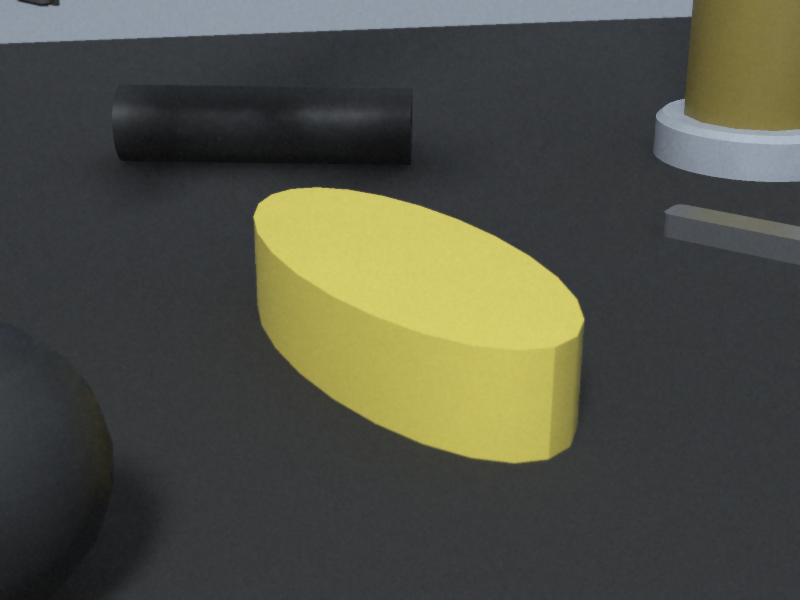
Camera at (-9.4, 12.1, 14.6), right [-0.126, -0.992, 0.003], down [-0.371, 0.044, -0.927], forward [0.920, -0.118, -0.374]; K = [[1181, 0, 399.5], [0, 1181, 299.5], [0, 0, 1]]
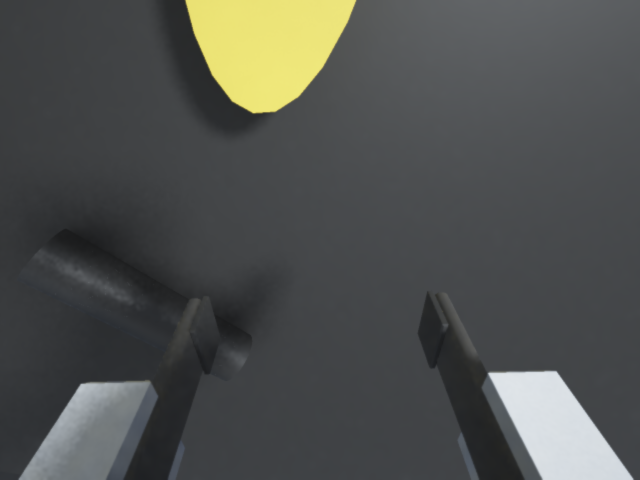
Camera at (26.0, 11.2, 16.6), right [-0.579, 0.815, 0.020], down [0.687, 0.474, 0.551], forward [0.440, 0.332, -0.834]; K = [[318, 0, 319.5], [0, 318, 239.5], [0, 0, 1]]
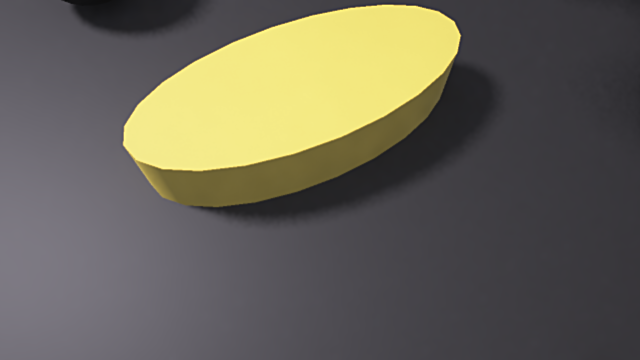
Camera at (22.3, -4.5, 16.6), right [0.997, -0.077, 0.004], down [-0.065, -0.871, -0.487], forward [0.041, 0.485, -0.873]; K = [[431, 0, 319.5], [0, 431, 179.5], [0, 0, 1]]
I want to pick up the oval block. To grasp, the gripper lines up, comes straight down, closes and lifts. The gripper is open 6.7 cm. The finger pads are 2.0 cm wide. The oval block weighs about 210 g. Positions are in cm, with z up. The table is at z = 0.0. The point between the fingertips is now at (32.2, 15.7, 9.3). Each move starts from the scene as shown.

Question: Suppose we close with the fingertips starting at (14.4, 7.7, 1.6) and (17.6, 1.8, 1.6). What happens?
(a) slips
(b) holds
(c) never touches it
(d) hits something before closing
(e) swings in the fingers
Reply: a

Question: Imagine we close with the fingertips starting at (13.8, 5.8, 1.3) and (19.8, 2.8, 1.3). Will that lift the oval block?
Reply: No.
